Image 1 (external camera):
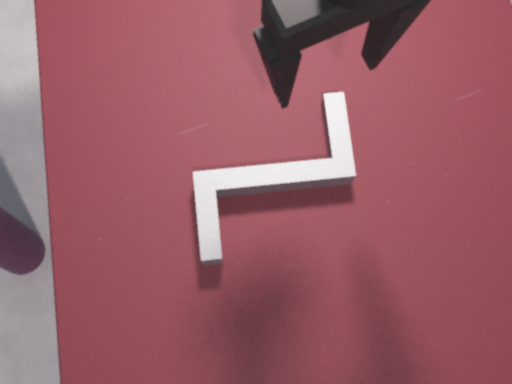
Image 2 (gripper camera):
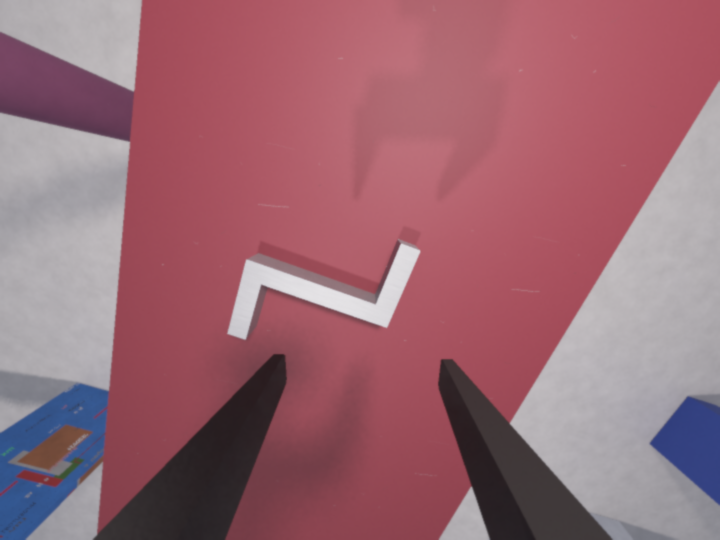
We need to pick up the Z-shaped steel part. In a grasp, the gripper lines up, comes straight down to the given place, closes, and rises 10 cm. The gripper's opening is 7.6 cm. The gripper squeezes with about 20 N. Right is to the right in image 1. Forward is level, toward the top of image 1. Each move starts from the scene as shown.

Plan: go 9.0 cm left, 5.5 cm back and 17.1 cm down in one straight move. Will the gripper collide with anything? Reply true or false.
true

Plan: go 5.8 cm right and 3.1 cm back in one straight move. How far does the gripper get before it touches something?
All the way

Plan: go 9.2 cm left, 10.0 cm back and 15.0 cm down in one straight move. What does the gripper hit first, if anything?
Nothing
